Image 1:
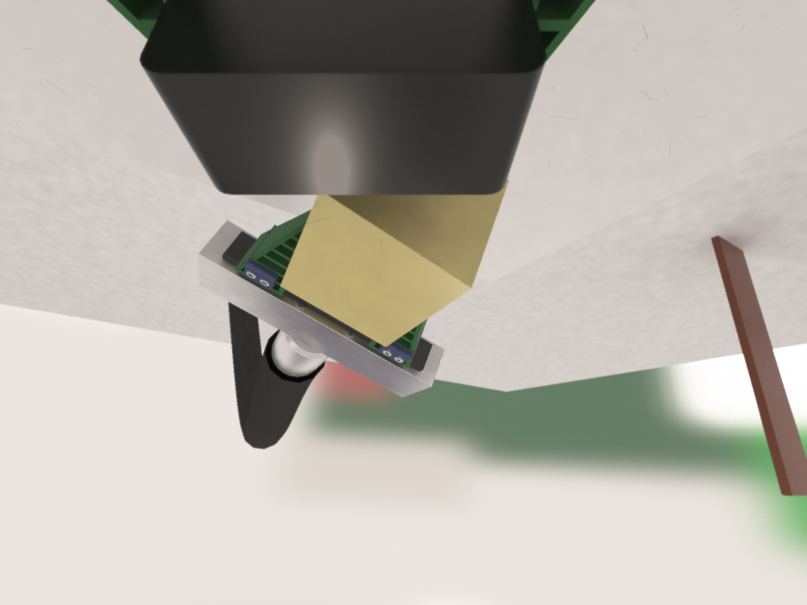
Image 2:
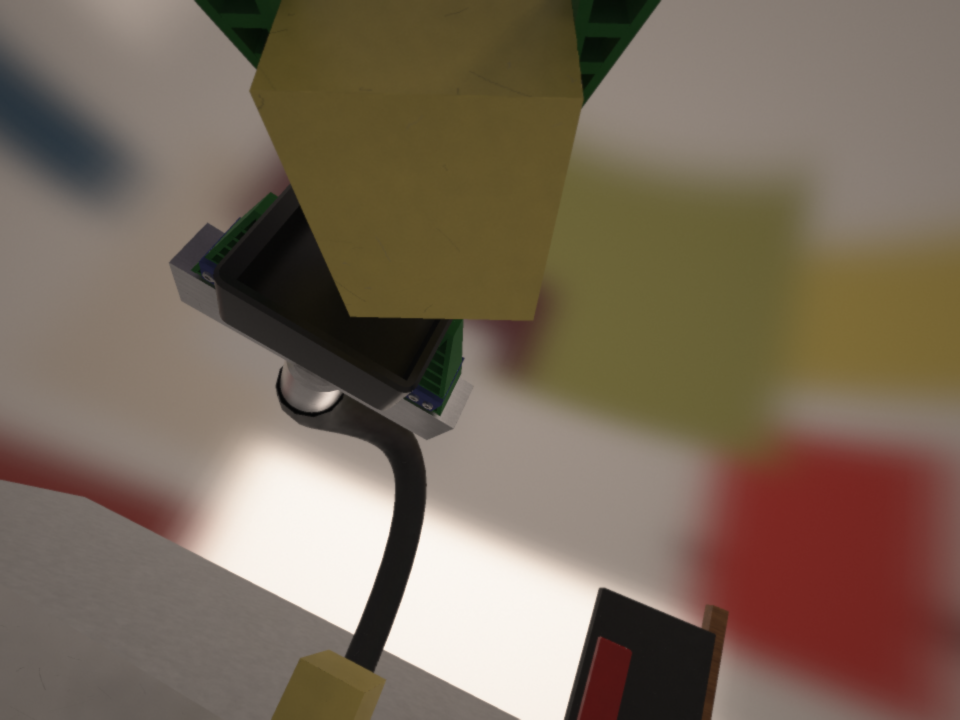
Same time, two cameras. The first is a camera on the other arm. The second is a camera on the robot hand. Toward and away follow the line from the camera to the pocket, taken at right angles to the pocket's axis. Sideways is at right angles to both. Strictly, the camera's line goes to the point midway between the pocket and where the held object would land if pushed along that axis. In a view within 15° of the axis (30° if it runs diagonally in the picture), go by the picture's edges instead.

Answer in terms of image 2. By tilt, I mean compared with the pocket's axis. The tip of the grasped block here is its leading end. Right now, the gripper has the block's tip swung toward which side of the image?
Right

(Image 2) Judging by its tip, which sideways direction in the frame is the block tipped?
Right

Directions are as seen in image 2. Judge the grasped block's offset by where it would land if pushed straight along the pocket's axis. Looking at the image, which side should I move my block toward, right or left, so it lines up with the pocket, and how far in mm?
Left, 19 mm

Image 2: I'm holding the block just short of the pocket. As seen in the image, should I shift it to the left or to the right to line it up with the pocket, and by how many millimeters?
To the left, 19 mm

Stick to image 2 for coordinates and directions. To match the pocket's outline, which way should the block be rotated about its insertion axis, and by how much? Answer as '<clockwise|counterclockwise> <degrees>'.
clockwise 22

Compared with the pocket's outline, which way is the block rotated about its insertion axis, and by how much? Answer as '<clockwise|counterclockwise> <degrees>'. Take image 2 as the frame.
counterclockwise 22

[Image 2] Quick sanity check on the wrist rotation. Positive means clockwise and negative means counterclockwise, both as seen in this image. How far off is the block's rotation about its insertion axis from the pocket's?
-22°
